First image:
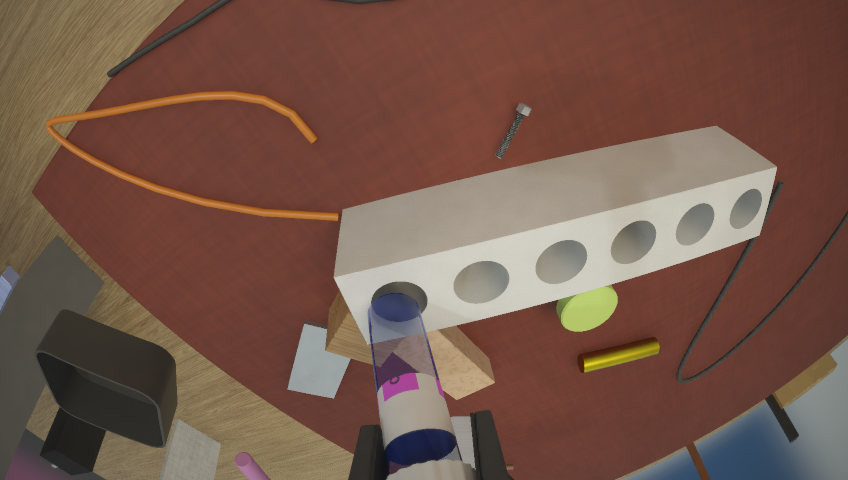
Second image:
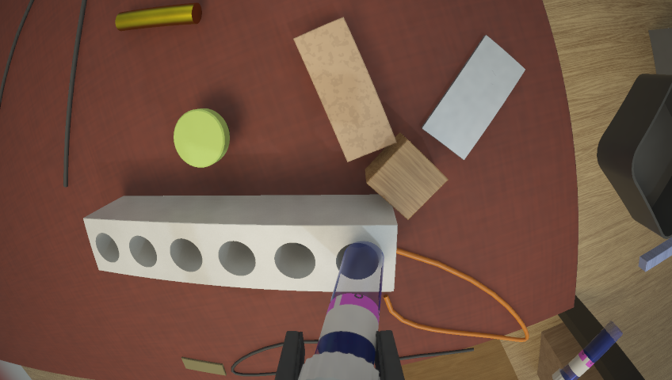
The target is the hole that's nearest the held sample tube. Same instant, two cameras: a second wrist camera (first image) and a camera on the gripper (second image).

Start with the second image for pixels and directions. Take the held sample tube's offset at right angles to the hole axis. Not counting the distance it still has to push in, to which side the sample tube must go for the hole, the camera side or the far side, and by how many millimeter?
To the far side, 3.6 mm.
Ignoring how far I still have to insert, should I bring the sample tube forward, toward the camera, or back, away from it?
I should bring it back.
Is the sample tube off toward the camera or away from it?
toward
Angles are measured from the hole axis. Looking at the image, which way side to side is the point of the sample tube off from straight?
Right
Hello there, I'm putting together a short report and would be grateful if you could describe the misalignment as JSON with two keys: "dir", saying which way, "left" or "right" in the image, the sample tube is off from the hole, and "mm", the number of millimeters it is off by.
{"dir": "right", "mm": 3.9}
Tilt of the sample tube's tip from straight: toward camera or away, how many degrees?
Toward, 4°
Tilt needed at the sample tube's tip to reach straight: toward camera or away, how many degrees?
Away, 4°
